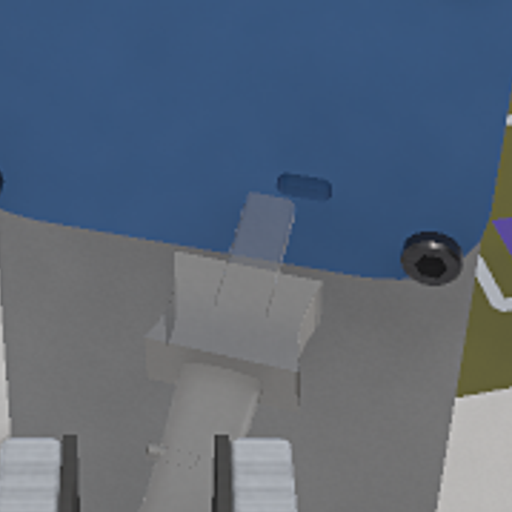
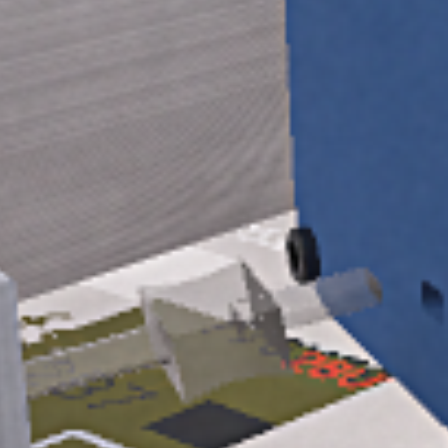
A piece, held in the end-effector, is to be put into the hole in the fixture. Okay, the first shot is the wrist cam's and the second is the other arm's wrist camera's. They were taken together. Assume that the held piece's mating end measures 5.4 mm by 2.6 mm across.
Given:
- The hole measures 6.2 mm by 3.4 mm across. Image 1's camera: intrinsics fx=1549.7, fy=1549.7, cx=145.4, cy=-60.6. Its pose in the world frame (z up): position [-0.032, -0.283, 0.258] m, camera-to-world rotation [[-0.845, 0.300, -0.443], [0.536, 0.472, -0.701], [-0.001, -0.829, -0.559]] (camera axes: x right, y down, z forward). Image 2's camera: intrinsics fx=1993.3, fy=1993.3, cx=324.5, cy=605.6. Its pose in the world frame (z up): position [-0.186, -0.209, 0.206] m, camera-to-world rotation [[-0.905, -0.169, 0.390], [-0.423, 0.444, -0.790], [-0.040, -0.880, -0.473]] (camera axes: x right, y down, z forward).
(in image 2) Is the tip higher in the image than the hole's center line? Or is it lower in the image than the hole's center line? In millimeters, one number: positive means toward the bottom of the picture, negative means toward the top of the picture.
-2
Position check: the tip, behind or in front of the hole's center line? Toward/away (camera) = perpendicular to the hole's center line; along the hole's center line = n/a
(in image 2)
Behind
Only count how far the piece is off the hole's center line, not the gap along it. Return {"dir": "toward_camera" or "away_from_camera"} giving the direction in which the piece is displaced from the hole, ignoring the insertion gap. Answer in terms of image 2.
{"dir": "away_from_camera"}
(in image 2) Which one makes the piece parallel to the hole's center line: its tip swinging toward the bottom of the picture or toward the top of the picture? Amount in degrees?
Down, 6 deg
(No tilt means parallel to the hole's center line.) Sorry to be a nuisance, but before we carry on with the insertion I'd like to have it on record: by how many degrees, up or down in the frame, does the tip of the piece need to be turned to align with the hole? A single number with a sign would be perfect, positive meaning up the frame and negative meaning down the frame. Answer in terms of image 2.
-6°
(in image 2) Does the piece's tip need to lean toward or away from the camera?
It needs to lean away from the camera.
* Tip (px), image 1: (271, 203)
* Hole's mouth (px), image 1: (304, 187)
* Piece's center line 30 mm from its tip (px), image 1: (201, 447)
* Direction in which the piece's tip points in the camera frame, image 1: [0.28, -0.64, 0.71]
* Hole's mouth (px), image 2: (432, 302)
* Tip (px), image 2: (374, 285)
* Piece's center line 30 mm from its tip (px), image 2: (80, 365)
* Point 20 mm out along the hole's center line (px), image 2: (238, 332)
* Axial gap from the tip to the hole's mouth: 5 mm
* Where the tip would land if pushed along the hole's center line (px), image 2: (421, 278)
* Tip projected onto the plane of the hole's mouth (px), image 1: (279, 172)
